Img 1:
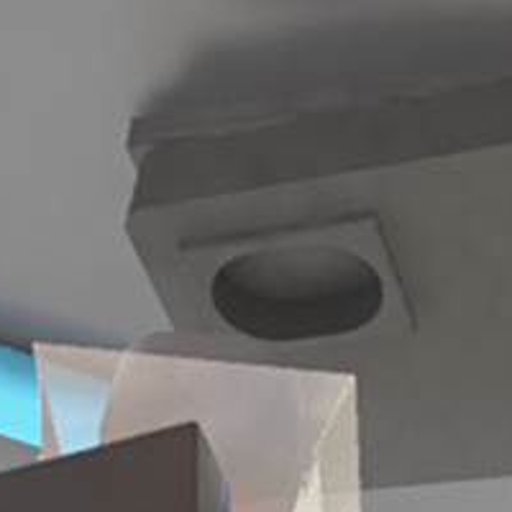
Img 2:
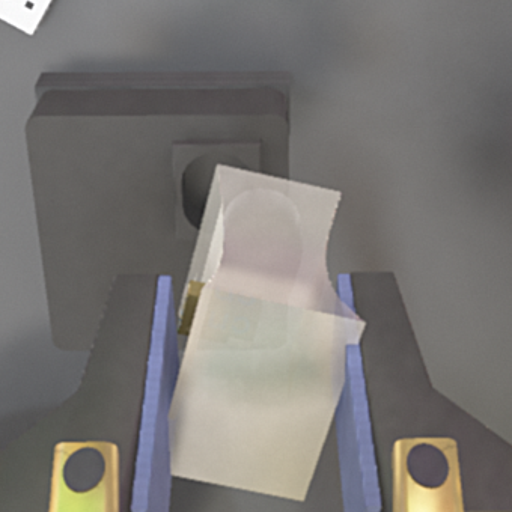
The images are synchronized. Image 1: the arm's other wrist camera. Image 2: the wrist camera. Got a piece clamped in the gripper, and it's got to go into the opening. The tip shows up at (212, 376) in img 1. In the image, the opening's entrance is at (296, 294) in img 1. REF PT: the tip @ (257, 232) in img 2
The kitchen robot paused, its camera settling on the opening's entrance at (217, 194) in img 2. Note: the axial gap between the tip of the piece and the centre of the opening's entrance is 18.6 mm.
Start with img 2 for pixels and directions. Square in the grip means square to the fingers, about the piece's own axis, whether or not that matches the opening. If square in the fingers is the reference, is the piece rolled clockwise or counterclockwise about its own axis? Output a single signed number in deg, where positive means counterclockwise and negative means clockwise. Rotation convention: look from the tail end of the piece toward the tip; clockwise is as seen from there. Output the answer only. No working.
-14
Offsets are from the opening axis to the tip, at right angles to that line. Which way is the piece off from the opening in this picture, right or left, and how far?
Right, 7.9 mm
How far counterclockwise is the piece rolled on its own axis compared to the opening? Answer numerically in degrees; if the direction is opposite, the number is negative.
-14
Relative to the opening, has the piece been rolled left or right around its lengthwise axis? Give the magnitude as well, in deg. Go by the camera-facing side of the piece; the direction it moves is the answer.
right, 14°
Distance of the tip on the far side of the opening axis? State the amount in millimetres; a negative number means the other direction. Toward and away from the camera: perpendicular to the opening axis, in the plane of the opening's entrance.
-5.3
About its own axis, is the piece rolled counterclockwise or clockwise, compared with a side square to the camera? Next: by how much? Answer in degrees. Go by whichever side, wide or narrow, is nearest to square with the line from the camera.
clockwise, 13°
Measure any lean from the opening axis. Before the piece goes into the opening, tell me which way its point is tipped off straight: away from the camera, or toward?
Away
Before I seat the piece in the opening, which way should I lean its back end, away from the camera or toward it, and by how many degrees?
Away from the camera, by 4 degrees.
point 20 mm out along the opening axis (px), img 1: (282, 435)
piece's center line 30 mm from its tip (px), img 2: (256, 355)
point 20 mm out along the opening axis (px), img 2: (212, 260)
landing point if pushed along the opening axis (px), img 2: (257, 173)
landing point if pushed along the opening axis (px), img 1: (232, 249)
